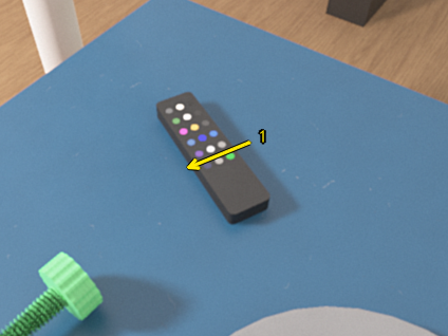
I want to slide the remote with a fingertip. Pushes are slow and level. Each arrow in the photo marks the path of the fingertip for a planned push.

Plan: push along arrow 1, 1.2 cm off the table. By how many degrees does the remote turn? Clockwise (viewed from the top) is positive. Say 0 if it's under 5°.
36
